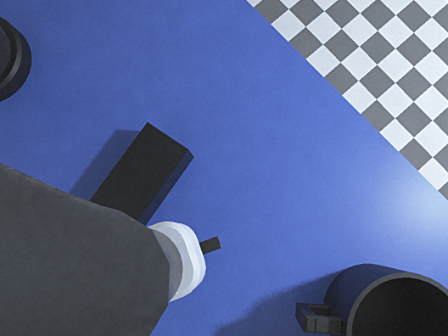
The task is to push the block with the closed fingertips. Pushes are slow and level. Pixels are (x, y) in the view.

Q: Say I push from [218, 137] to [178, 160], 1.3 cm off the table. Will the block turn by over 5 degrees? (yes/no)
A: no
